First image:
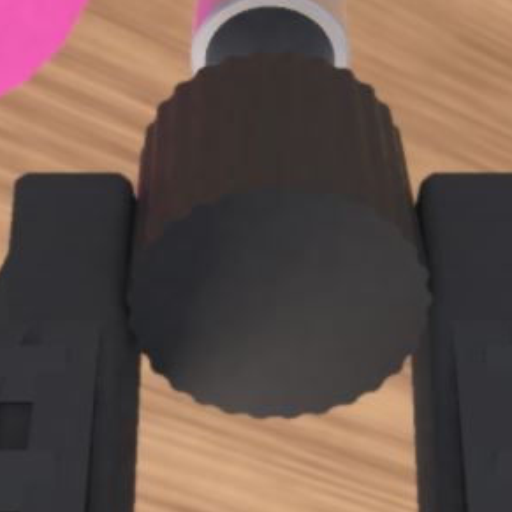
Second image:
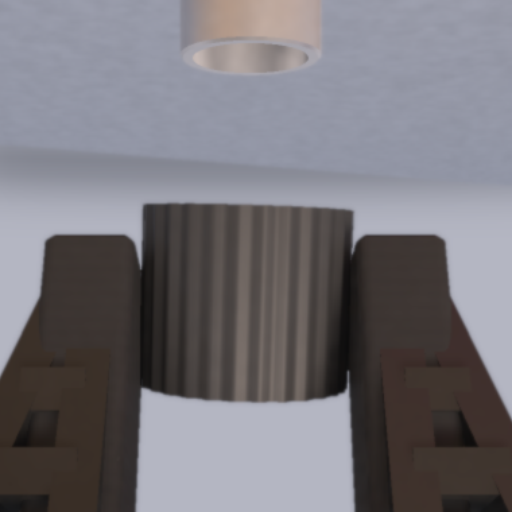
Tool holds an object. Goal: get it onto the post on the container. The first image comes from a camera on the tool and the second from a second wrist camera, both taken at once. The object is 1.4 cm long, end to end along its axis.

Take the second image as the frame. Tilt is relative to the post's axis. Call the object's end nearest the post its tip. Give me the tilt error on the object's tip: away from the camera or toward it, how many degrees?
Toward the camera, 4°
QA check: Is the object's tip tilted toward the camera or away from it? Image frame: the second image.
The tip is tilted 4° toward the camera.
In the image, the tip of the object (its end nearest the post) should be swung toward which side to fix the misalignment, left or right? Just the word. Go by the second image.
left
